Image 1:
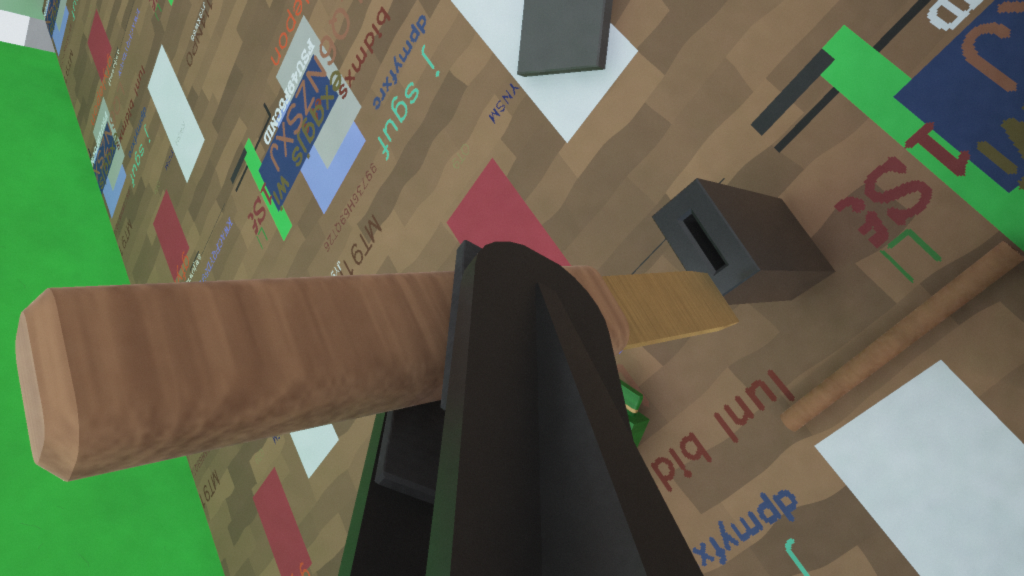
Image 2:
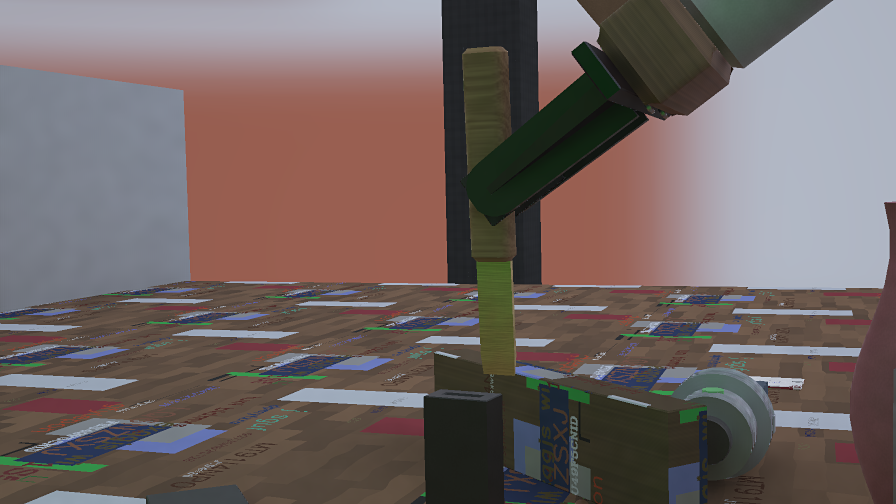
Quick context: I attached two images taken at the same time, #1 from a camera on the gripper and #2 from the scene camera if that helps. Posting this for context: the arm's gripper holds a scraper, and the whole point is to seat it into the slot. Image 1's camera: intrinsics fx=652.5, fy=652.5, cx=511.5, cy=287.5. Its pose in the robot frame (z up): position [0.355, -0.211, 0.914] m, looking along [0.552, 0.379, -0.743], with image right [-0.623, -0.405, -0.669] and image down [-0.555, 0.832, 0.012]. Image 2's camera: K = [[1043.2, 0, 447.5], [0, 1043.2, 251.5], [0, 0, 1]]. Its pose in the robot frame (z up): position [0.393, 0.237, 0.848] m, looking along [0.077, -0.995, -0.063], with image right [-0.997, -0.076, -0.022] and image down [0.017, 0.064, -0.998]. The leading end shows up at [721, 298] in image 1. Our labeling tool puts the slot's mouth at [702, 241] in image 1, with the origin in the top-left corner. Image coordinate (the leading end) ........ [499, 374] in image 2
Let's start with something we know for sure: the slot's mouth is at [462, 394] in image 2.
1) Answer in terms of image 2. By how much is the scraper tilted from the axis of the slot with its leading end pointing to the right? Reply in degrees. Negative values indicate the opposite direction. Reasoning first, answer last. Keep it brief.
Leading end at [499, 374]
50 mm back along its center line: [493, 249]
If it were straight, that would be at [496, 248]
The difference has a component of 3.3 px to the left
At about 2.55 px/mm, that's 3.3 / 2.55 = 1.3 mm
Its rear end leans asin(1.3 / 50) = 1° that way, so its leading end points to the right
Answer: 1

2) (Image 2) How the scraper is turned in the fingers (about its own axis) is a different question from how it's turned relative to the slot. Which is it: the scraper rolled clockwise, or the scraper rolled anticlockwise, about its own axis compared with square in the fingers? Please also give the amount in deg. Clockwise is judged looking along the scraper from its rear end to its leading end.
6° clockwise

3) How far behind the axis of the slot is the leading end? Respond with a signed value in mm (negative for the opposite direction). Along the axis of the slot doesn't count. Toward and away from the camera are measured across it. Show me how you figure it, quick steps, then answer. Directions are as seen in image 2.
Image 2: leading end at [499, 374], slot at [462, 394]
Image 1: leading end at [721, 298], slot at [702, 241]
Let g be the gap along the axis, d the offset away from image 2's camera, and s the offset to the right in image 2
s ≈ 14.8 mm
In image 2 it looks 7.6 mm out along the axis: 0.98 g + 0.2 d = 7.6
In image 1 it looks 12.2 mm across the axis (down is positive): -0.92 d + 0.4 s = 12.2
Solving: g = 9.1 mm, d = -6.8 mm
Answer: -6.8

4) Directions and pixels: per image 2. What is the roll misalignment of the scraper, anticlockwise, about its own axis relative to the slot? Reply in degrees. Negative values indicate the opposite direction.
1

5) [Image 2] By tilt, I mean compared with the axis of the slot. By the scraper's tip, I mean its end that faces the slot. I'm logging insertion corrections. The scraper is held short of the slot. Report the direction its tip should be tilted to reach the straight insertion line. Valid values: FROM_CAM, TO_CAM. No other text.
TO_CAM

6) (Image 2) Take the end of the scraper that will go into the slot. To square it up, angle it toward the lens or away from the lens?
Toward the lens

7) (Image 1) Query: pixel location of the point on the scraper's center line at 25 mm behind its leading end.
[661, 305]

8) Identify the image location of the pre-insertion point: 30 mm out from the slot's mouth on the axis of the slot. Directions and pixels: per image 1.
[637, 236]

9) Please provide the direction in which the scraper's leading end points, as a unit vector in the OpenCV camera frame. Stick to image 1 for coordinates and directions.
[0.71, -0.05, 0.71]

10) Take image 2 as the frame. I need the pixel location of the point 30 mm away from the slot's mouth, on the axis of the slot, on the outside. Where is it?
[461, 321]

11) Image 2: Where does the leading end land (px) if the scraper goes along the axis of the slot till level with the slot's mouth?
[499, 397]

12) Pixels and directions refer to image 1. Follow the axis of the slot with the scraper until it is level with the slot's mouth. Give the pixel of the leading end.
[738, 297]
